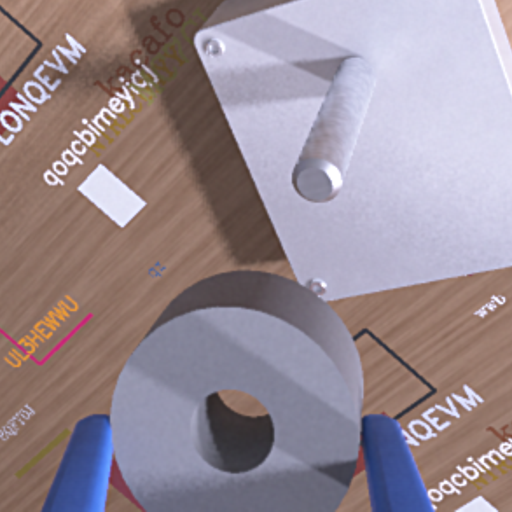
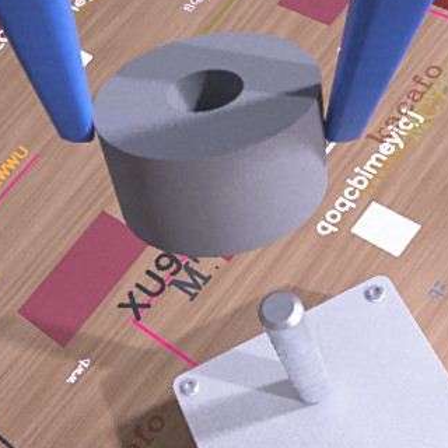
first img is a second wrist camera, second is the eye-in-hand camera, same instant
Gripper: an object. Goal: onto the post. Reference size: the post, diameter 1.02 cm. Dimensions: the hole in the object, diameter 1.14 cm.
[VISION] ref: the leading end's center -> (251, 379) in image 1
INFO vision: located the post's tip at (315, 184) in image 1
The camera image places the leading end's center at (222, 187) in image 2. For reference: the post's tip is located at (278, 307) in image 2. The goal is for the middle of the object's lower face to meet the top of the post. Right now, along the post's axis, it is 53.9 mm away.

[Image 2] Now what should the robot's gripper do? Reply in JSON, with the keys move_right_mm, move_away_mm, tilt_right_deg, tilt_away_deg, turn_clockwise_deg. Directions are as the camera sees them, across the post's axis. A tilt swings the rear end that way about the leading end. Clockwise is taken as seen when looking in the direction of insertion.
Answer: {"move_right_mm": 0.4, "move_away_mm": 3.2, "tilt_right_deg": -11, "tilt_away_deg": -16, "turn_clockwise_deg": 0}
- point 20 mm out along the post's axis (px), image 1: (294, 238)
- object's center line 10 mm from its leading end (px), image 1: (241, 407)
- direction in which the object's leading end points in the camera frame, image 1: [0.16, -0.05, 0.99]
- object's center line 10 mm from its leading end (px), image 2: (213, 134)
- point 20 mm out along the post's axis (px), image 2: (260, 267)
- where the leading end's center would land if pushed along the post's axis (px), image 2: (282, 320)
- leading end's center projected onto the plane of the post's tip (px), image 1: (317, 198)
